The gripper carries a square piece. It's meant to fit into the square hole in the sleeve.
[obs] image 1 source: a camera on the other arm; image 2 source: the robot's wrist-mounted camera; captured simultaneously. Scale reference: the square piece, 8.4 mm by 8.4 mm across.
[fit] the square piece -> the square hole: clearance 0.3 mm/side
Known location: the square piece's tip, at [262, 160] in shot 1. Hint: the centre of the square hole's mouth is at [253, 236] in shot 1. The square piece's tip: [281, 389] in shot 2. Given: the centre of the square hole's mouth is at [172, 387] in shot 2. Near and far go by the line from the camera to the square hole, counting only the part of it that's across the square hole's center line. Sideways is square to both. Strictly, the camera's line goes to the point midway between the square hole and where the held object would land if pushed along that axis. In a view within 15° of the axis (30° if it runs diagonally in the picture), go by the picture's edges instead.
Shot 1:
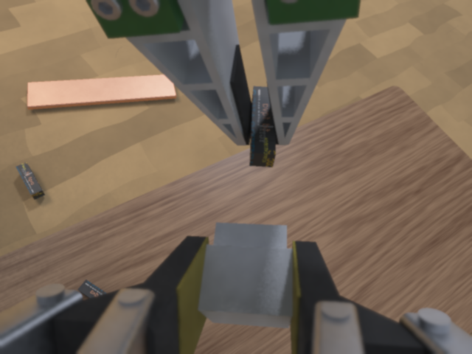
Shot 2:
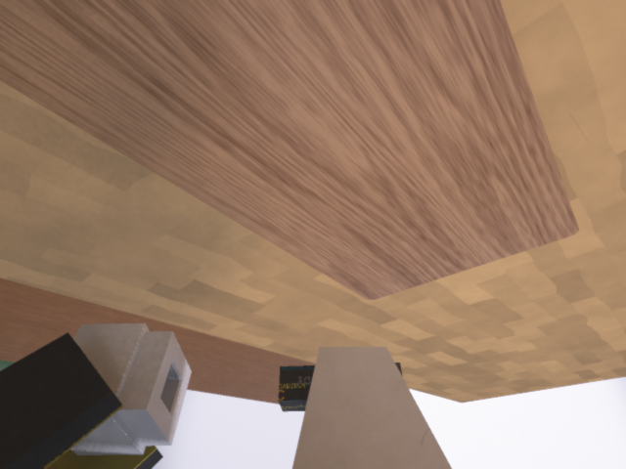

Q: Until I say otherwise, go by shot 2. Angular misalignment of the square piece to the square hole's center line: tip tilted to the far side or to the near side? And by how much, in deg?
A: 2 degrees to the far side
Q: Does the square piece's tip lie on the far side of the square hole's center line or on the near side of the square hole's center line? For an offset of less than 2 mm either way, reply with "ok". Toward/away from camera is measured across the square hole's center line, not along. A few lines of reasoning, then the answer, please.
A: Shot 2: tip at [281, 389], square hole at [172, 387]
Shot 1: tip at [262, 160], square hole at [253, 236]
Let g be the gap along the axis, d the offset away from shot 2's camera, and s the offset downward in shot 2
s ≈ 0.7 mm
In shot 2 it looks 26.4 mm out along the axis: 0.93 g + 0.35 d = 26.4
In shot 1 it looks 1.5 mm across the axis (right is positive): 0.92 d + 0.39 s = 1.5
Solving: g = 27.9 mm, d = 1.3 mm
Answer: ok
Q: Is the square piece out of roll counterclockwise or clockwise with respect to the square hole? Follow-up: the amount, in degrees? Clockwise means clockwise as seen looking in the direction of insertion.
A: 7 degrees counterclockwise
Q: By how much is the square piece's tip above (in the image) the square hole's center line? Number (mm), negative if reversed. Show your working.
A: Tip at [281, 389], square hole at [172, 387]
Gap along the axis ≈ 27.7 mm
Pushed straight in, it lands at [173, 390]
Its miss has a component of 3.0 px toward the bottom of the picture
Scale that way ≈ 4.26 px/mm
Offset = 3.0 / 4.26 = 0.7 mm
Answer: -0.7
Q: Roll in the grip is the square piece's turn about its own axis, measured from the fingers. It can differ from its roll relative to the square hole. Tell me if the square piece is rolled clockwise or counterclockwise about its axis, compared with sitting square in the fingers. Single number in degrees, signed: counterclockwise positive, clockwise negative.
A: 12
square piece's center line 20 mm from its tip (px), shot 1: [262, 115]
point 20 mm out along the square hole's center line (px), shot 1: [256, 179]
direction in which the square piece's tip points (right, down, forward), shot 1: [-0.04, 0.87, -0.49]
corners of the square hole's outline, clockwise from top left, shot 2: [172, 362], [181, 379], [172, 413], [161, 396]
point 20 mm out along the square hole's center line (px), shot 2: [250, 386]
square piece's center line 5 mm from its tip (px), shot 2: [300, 388]
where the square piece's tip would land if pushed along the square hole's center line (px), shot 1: [257, 236]
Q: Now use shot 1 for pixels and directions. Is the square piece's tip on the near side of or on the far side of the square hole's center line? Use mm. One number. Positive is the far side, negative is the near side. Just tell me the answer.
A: -0.1
